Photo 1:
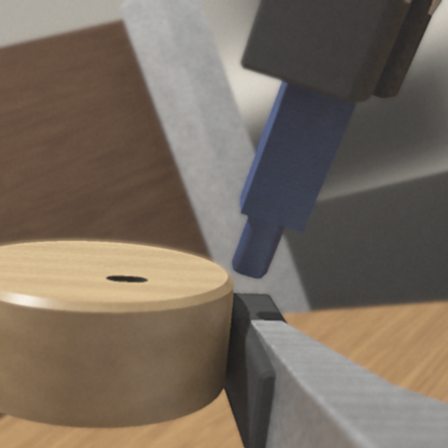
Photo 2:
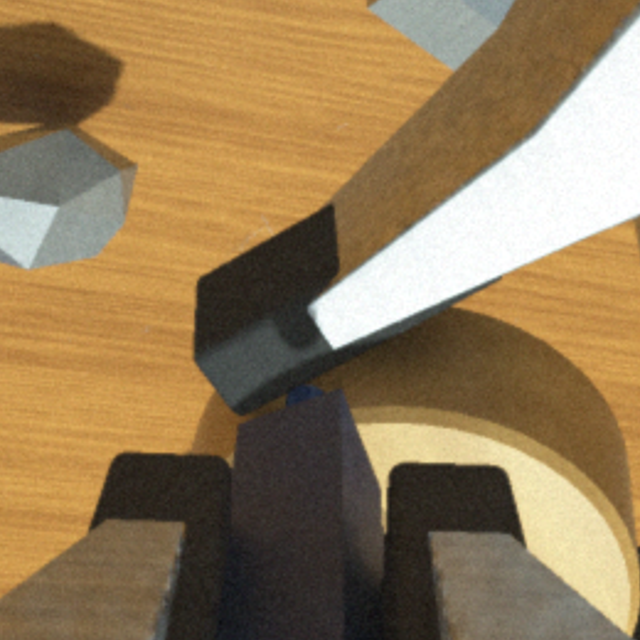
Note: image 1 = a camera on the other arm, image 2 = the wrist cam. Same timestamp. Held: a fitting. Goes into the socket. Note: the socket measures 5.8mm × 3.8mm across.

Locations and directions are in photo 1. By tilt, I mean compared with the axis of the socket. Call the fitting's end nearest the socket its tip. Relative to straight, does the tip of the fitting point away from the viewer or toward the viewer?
away
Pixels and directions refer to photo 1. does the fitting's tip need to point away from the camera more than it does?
no
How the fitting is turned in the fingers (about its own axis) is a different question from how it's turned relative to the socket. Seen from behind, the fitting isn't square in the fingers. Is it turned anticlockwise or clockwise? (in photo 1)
anticlockwise
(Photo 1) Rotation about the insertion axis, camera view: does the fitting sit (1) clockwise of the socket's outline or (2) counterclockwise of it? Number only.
1
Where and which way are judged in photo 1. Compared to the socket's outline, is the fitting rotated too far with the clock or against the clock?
with
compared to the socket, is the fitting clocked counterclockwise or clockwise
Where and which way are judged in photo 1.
clockwise
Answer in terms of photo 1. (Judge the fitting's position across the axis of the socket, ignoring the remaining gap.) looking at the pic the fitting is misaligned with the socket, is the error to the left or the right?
to the right
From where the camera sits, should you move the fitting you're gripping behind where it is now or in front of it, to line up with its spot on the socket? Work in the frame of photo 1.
In front
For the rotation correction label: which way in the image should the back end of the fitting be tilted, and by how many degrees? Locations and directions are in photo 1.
Left, 13°
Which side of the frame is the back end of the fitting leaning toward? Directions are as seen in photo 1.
Right
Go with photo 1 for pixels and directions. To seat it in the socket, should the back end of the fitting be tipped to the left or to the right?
left
